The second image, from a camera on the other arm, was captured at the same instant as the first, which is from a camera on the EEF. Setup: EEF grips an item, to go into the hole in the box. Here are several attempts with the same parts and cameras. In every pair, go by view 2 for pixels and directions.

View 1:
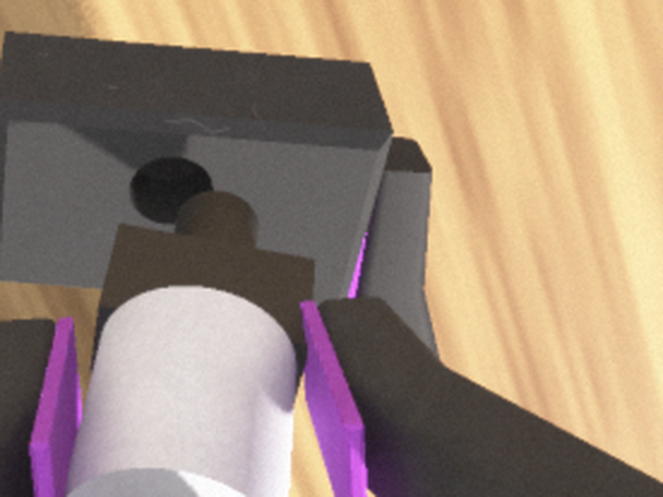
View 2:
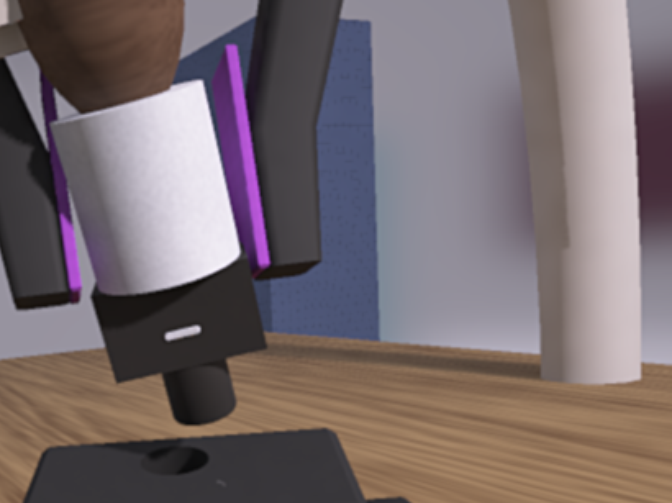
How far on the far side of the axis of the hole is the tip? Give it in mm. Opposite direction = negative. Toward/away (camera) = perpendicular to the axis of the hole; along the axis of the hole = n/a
1.0

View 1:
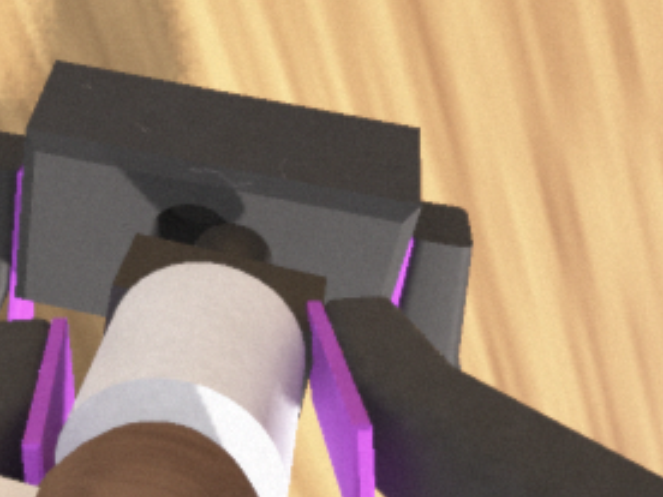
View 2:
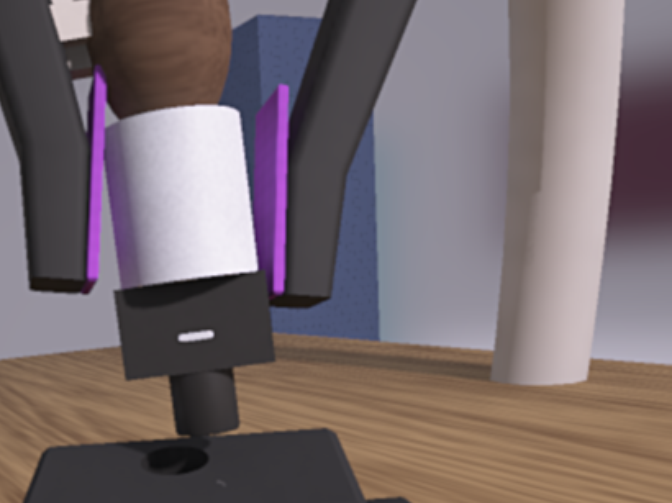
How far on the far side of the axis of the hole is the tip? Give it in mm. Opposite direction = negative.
1.0

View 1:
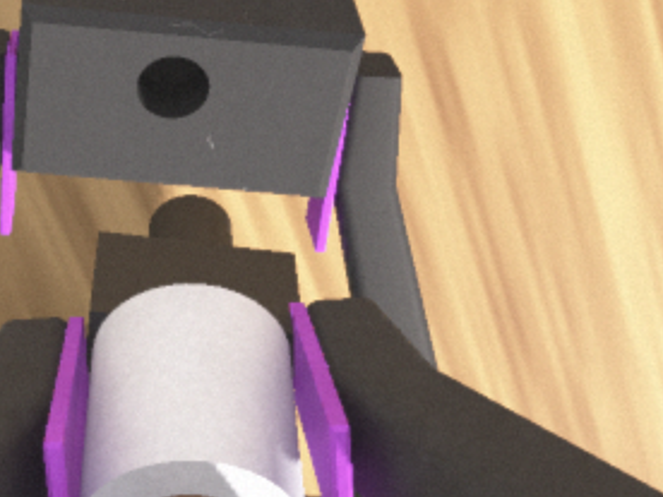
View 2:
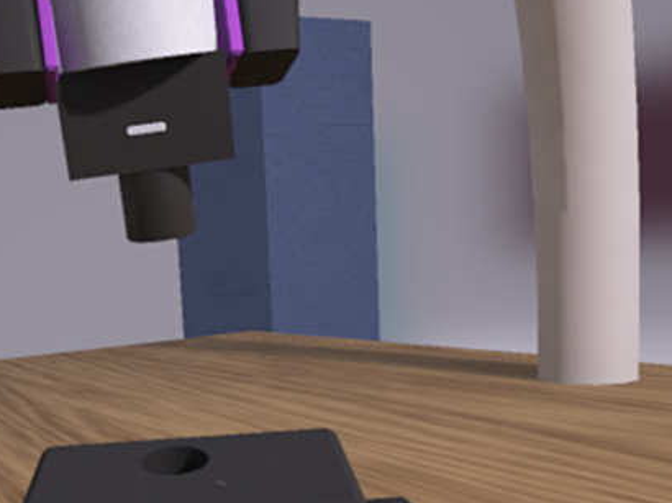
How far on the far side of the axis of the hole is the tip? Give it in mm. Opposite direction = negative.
1.3

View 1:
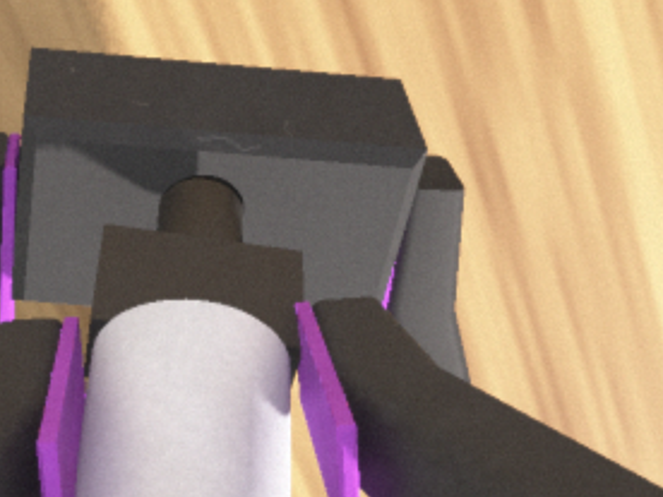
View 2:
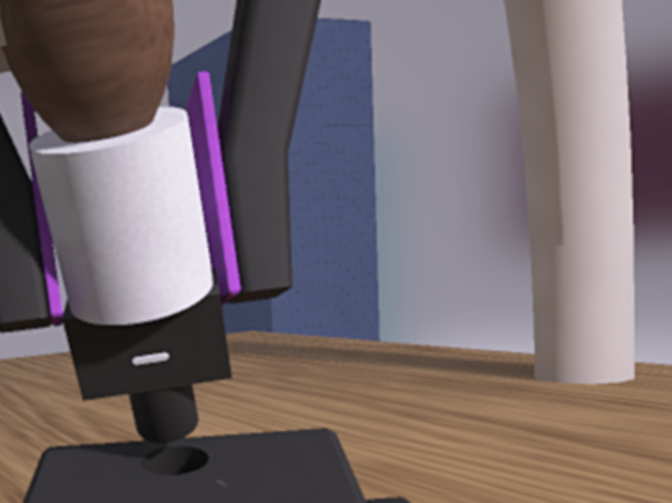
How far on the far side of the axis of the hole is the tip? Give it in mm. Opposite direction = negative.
3.0
